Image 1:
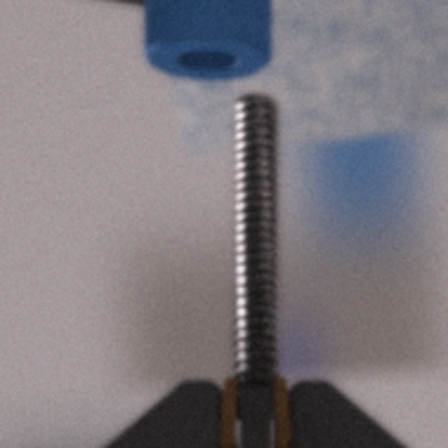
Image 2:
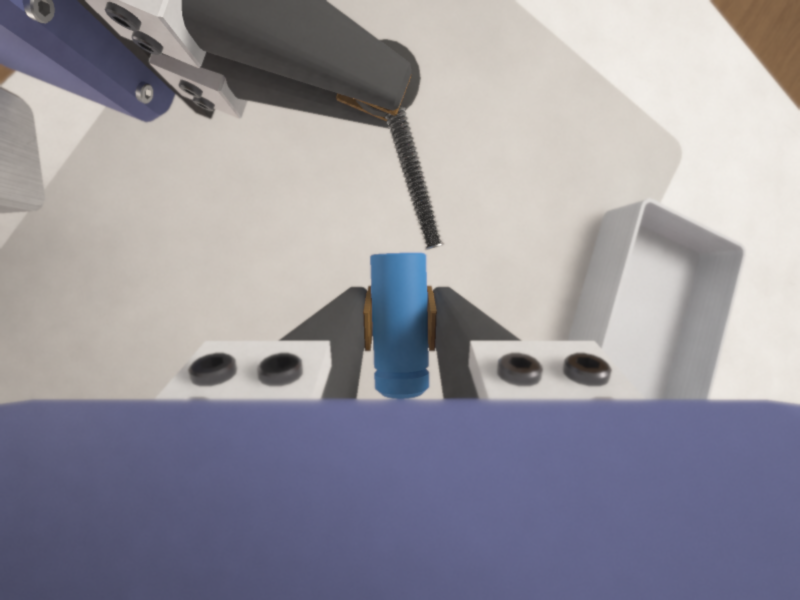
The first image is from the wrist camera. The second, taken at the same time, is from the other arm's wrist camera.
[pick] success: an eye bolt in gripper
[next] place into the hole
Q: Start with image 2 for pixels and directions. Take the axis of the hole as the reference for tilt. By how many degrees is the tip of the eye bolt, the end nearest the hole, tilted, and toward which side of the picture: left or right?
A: 15° to the right
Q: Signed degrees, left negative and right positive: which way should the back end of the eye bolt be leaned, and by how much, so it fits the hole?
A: +15°
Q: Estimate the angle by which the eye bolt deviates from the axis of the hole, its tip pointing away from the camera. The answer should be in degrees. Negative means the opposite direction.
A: 1
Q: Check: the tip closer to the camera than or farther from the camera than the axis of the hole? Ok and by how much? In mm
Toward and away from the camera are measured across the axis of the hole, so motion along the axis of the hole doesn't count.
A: Farther, 5.8 mm
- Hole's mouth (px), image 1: (208, 61)
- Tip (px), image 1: (255, 104)
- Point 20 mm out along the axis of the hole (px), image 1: (206, 268)
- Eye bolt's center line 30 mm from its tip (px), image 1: (255, 374)
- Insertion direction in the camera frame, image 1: [0.01, -1.00, -0.05]
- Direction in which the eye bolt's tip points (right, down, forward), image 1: [0.01, -0.98, 0.21]
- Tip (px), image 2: (434, 247)
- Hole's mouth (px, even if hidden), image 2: (398, 253)
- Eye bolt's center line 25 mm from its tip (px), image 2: (403, 142)
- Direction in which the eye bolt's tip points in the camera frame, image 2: [0.29, 0.95, 0.08]
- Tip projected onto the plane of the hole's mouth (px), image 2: (435, 253)
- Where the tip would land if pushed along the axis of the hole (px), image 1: (256, 90)
